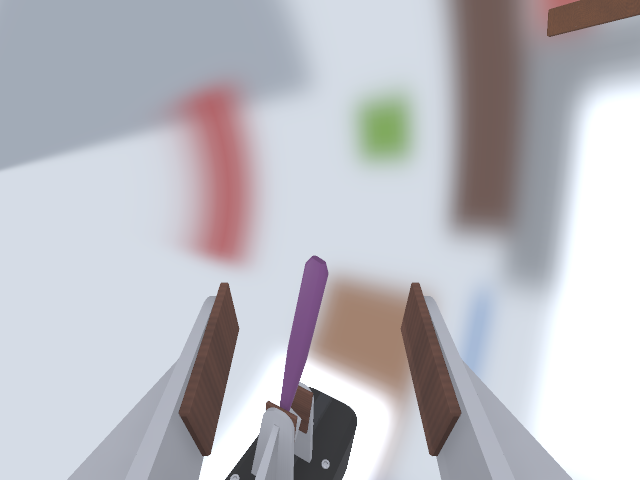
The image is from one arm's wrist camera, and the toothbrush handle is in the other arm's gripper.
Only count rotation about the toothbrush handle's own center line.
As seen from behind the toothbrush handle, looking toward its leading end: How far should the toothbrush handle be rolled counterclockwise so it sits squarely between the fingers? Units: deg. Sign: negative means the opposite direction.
-15.7

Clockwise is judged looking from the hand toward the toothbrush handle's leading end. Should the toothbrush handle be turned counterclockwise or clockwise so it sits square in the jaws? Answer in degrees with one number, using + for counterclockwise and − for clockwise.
-15.7

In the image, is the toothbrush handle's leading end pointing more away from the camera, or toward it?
toward

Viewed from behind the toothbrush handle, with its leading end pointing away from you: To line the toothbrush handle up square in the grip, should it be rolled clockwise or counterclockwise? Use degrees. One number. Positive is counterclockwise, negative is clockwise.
-15.7
